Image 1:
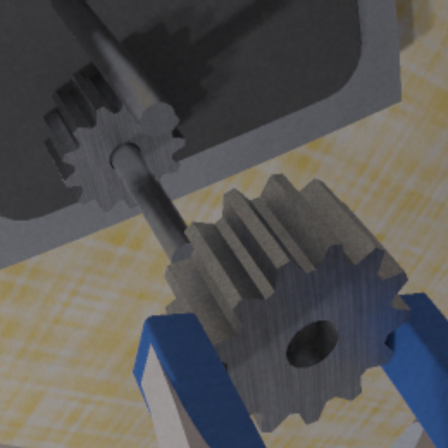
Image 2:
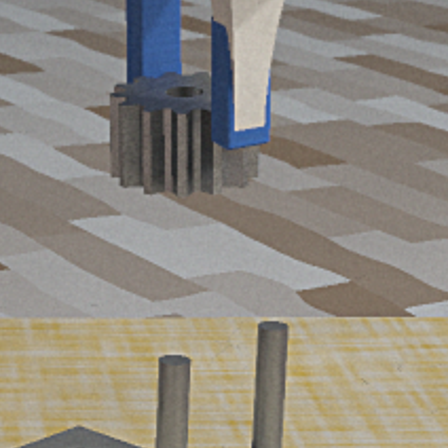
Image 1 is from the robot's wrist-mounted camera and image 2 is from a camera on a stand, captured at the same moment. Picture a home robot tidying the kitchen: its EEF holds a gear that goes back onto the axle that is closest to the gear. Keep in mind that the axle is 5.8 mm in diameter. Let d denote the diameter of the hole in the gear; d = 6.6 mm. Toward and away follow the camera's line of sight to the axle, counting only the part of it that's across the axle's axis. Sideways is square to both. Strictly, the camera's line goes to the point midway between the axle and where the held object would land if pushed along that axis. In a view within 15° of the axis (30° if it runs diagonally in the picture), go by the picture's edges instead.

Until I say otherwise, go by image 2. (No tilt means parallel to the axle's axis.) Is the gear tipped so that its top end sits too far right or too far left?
left

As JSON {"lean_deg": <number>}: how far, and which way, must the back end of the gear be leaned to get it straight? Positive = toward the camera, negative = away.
{"lean_deg": -5}

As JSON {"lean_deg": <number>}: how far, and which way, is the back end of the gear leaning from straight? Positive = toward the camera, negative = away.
{"lean_deg": 5}

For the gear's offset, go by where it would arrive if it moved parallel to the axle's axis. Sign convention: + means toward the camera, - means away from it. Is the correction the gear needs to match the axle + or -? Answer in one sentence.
The correction is +.

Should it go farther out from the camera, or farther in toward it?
Farther in toward the camera, 1.0 mm.

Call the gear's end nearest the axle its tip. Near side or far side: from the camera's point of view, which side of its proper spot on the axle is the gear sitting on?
Far side
